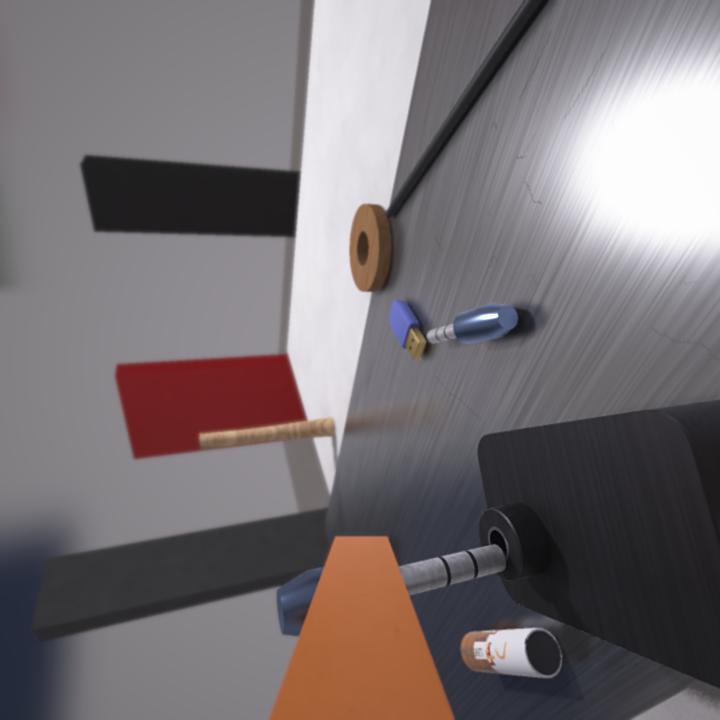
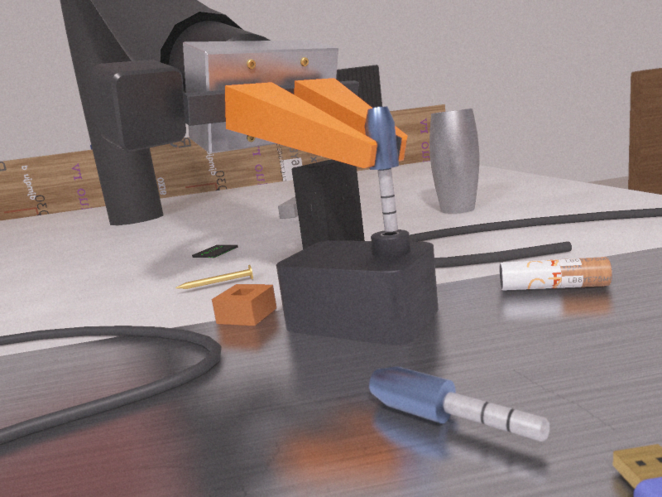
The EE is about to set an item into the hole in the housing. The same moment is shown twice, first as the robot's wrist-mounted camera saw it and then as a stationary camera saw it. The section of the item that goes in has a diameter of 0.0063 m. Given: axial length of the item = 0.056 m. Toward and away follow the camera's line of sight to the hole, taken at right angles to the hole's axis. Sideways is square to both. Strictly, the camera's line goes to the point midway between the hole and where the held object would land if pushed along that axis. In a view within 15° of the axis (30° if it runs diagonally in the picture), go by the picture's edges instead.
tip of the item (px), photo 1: x=500, y=556
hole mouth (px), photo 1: x=498, y=544
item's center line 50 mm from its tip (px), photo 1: x=308, y=604
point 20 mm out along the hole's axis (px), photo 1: x=428, y=560
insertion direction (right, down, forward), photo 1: [0.94, -0.06, 0.33]
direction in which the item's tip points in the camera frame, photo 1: [0.94, -0.05, 0.34]
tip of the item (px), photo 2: x=391, y=231
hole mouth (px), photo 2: x=389, y=233
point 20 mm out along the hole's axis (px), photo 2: x=385, y=190
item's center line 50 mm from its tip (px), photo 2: x=379, y=122
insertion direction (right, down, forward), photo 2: [0.12, 0.96, 0.25]
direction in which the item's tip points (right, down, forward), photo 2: [0.14, 0.96, 0.25]
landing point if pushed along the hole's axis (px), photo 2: x=391, y=232
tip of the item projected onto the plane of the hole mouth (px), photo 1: x=501, y=556

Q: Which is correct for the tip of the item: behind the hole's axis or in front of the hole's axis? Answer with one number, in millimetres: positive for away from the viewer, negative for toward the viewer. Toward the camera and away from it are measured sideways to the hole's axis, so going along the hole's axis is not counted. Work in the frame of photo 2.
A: +2.8

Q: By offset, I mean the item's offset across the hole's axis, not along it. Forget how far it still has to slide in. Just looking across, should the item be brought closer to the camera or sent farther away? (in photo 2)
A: closer

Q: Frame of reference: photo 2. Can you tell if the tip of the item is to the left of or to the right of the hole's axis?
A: right
